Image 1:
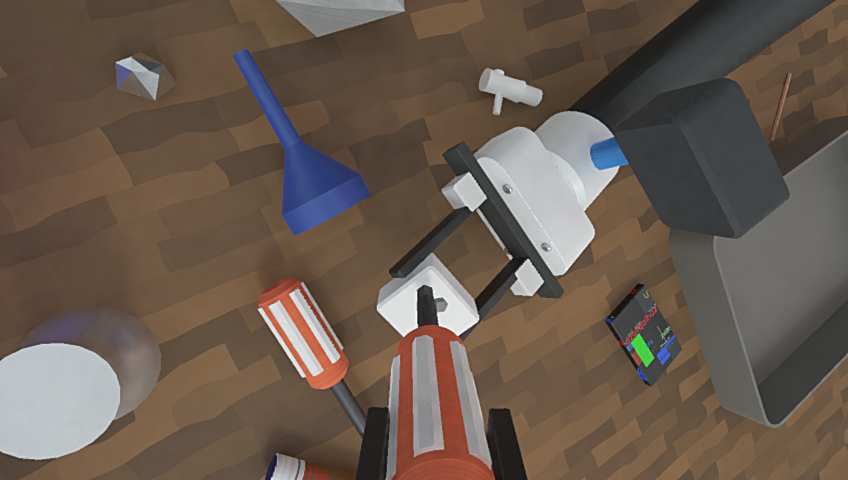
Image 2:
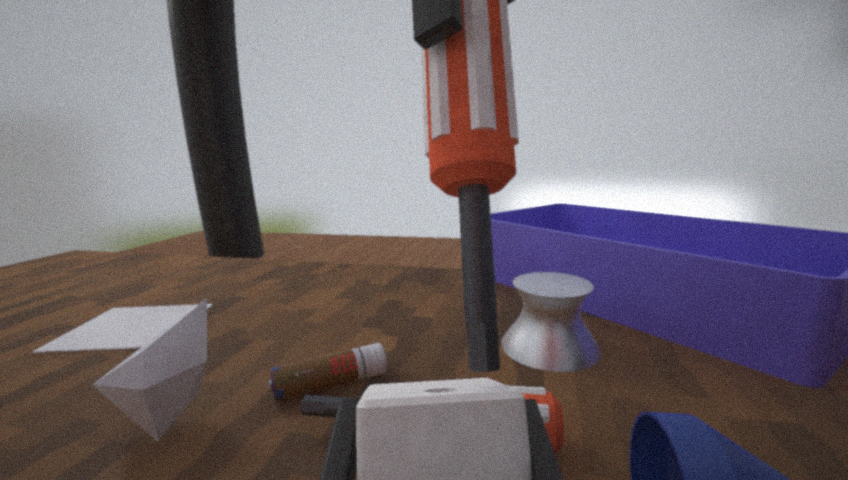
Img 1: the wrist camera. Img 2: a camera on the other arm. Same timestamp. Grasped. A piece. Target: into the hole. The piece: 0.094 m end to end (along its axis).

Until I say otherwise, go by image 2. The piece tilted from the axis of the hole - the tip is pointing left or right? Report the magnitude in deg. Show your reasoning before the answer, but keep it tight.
Tip at (484, 370)
50 mm back along its center line: (471, 152)
If it were straight, that would be at (466, 156)
The difference has a component of 4.3 px right
At about 4.16 px/mm, that's 4.3 / 4.16 = 1.0 mm
Its tail end leans asin(1.0 / 50) = 1° that way, so its tip points left
So: left, 1°
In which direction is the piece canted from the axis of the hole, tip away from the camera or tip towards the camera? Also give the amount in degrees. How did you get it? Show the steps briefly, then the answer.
Tip at (484, 370)
50 mm back along its center line: (471, 152)
If it were straight, that would be at (466, 156)
The difference has a component of 3.2 px towards the camera
At about 1.79 px/mm, that's 3.2 / 1.79 = 1.8 mm
Its tail end leans asin(1.8 / 50) = 2° that way, so its tip points away from the camera
So: away, 2°
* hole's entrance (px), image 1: (439, 305)
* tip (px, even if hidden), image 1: (425, 292)
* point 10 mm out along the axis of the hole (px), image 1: (440, 317)
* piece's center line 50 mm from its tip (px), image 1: (431, 368)
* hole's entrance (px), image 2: (440, 390)
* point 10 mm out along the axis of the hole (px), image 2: (437, 341)
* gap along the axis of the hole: 3.5 mm
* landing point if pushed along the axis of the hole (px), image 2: (485, 387)
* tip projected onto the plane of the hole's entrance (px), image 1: (425, 288)
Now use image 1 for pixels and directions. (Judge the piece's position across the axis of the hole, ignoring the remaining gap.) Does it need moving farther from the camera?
Yes.
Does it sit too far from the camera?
No.
